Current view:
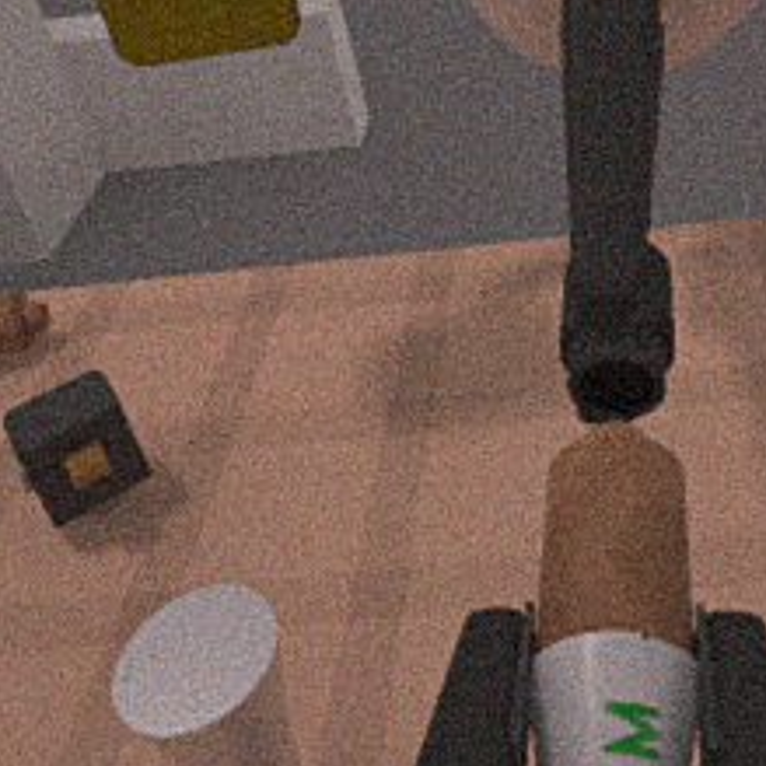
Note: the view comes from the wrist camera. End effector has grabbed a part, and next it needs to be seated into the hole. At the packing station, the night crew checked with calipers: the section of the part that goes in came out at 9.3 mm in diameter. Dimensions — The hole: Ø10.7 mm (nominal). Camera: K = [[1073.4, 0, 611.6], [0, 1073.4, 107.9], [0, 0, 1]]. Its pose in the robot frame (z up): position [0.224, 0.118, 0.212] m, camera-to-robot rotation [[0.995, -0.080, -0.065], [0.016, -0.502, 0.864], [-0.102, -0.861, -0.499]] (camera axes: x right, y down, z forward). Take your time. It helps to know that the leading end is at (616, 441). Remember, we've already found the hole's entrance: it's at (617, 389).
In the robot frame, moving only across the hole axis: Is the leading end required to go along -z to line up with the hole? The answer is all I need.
yes

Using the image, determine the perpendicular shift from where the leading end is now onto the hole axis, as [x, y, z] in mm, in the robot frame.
[-0.2, 0.2, -2.6]

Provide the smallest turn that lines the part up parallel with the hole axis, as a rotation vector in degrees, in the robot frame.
[0, 0, 0]
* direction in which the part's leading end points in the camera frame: [0.01, -0.55, 0.83]
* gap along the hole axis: 11.2 mm
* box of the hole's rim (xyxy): [579, 363, 654, 414]

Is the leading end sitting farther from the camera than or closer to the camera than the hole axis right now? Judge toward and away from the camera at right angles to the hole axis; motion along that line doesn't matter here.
closer

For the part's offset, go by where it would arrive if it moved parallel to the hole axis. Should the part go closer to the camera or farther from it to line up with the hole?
Farther
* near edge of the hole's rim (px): (617, 363)

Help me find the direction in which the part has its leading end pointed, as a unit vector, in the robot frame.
[0.00, 1.00, 0.06]
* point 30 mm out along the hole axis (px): (615, 586)
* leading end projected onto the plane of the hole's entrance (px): (616, 376)
